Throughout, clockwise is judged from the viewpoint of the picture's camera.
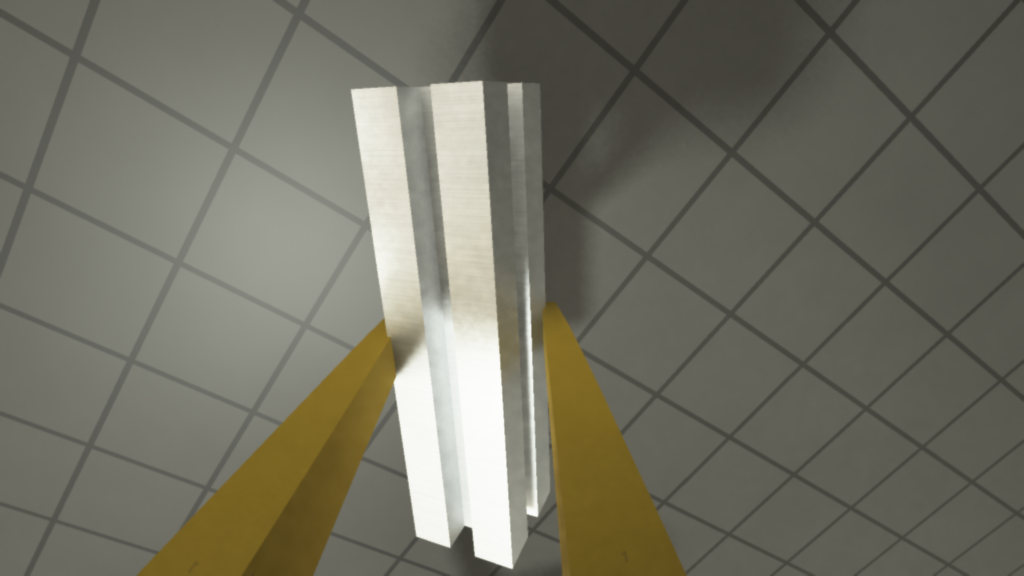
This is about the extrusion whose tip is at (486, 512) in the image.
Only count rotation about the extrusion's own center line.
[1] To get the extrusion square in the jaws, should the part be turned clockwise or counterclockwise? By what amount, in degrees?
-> 22° counterclockwise
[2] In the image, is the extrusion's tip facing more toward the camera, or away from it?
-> Away
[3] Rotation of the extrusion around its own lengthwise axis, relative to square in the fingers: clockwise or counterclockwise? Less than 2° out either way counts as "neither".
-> Clockwise
